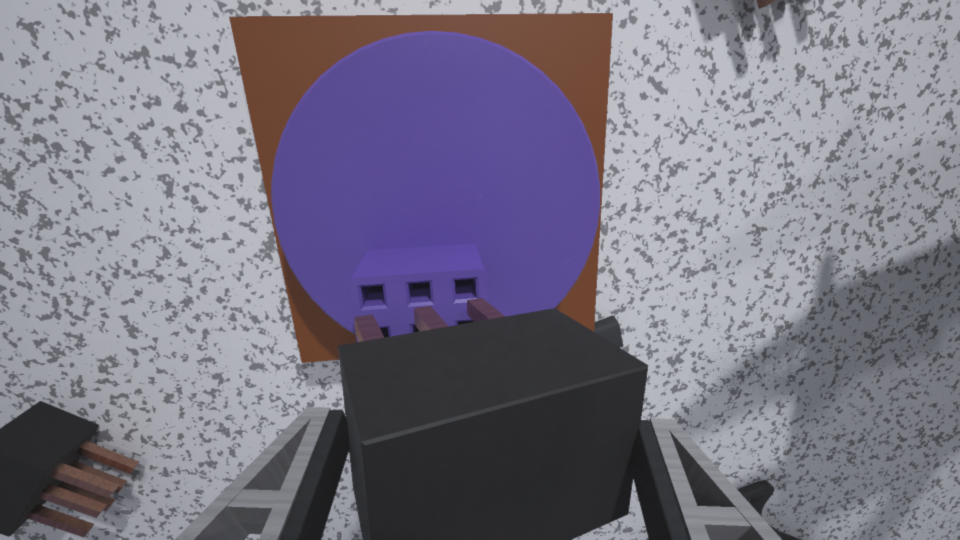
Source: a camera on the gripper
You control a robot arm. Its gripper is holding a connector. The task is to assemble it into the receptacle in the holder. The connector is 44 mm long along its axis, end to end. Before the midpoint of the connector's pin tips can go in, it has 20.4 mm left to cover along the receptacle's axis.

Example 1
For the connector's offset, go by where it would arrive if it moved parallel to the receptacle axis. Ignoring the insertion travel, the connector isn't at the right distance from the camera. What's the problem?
It's too close to the camera.
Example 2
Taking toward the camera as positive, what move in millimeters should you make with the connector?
-3 mm
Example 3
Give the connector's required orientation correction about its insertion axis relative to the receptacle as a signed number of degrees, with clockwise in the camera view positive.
-3°
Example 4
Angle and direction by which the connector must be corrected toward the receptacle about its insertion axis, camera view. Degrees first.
3° counterclockwise
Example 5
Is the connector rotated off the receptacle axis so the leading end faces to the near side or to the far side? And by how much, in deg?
Far side, 4°
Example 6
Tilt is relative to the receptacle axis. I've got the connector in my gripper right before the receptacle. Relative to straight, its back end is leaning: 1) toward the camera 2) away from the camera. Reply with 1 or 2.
1
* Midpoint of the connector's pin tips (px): [423, 340]
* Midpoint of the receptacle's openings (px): [421, 314]
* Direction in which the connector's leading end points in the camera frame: [-0.41, -0.26, 0.87]
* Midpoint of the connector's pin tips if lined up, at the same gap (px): [418, 354]
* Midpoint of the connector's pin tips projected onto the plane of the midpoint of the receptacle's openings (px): [425, 303]
